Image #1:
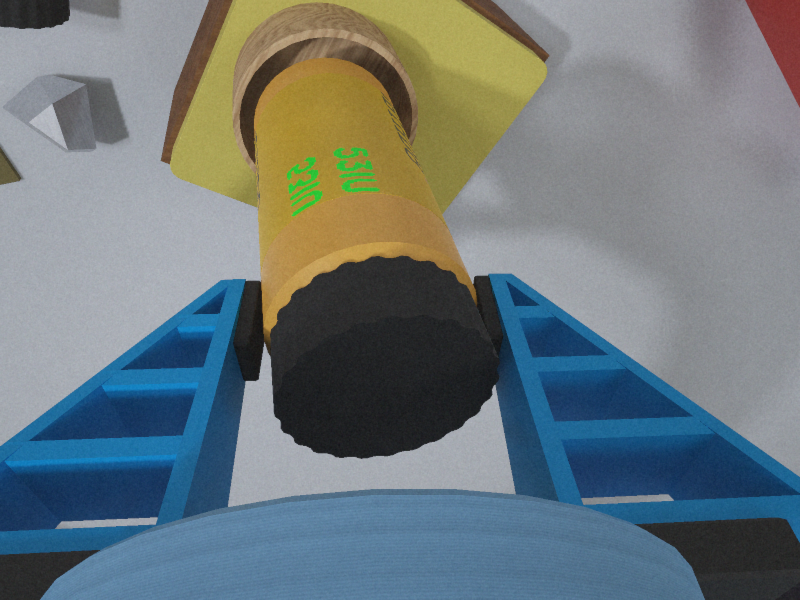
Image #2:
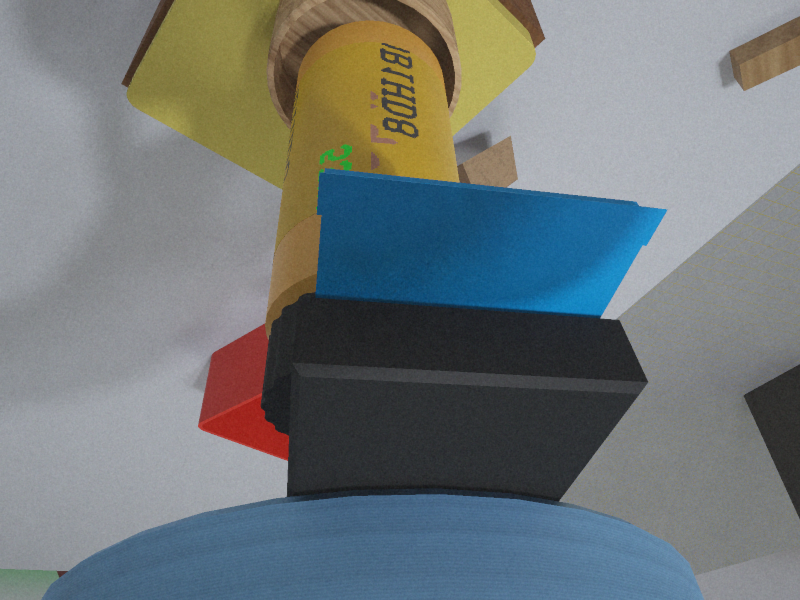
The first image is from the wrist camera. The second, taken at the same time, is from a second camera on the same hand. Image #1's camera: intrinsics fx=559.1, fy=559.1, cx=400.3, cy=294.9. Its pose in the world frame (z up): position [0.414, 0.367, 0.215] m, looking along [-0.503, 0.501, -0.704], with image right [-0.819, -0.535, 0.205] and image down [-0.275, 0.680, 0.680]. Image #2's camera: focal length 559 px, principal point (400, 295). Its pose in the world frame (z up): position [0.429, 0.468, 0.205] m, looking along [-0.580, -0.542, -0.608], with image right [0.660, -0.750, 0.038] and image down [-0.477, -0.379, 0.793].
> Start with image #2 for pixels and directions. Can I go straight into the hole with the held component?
Yes. It's lined up and straight, so push it straight in.
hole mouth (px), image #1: (328, 126)
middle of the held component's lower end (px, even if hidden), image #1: (325, 125)
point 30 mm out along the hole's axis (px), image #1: (344, 189)
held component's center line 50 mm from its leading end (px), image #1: (354, 247)
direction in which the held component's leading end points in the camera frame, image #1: [-0.21, -0.68, 0.70]
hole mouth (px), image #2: (365, 86)
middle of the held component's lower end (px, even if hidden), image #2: (371, 88)
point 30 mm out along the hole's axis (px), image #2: (365, 166)
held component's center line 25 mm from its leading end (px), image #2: (371, 154)
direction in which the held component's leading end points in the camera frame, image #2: [-0.04, -0.79, 0.61]
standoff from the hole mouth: 2.0 mm
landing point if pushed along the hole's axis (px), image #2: (371, 84)
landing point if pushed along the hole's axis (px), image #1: (324, 121)

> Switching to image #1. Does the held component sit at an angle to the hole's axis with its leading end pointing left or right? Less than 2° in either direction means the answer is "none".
none
